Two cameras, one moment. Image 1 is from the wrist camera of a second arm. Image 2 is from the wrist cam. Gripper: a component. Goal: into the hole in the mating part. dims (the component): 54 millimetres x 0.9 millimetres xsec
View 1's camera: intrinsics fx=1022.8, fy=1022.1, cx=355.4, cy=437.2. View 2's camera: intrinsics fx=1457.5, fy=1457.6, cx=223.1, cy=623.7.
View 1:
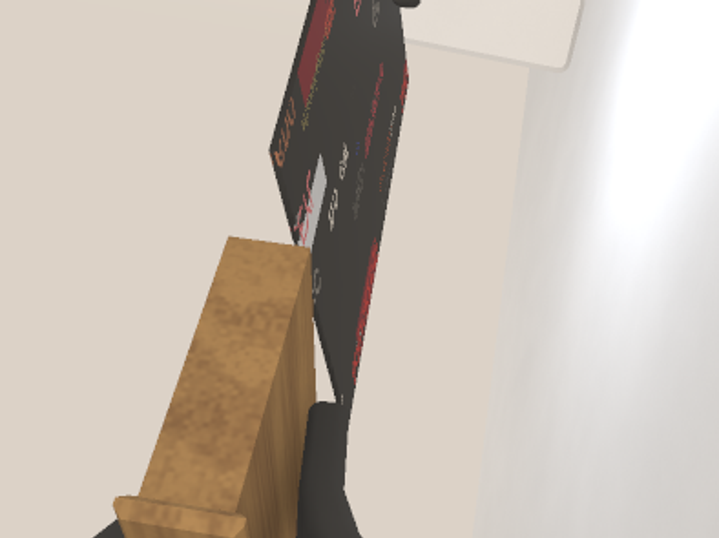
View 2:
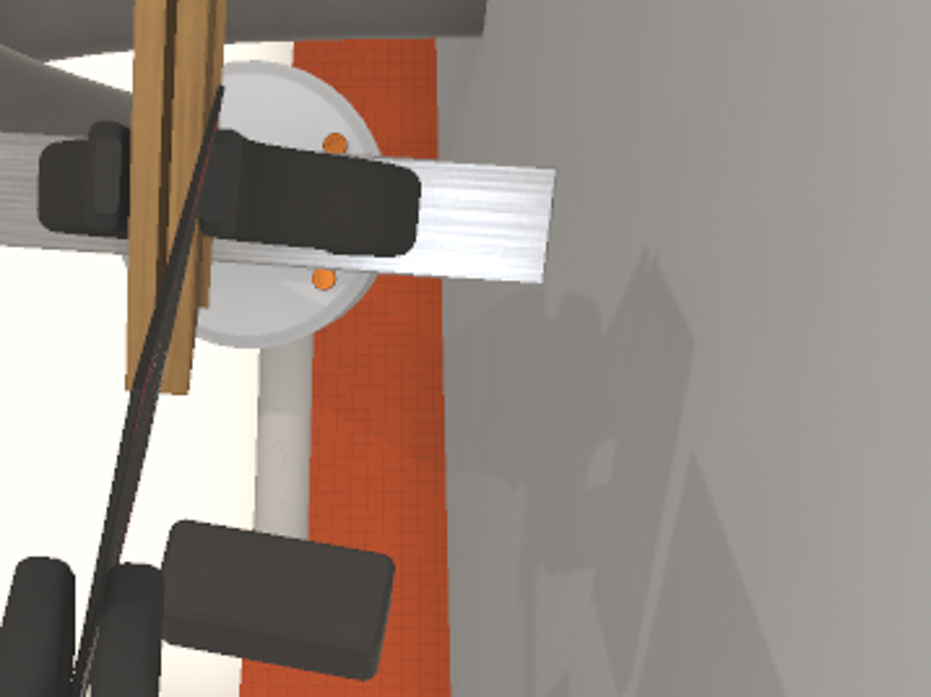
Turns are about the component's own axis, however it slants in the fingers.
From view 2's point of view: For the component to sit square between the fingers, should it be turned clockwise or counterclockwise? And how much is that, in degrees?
counterclockwise, 9°
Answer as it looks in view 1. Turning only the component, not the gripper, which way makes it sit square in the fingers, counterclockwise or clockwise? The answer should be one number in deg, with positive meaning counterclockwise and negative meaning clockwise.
-9
